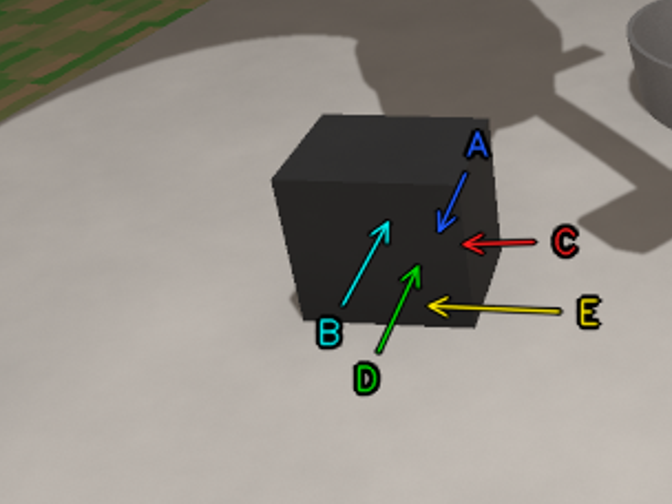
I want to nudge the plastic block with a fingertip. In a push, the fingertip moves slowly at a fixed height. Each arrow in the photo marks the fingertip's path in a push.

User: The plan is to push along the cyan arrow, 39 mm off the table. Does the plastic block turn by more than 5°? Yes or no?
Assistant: No
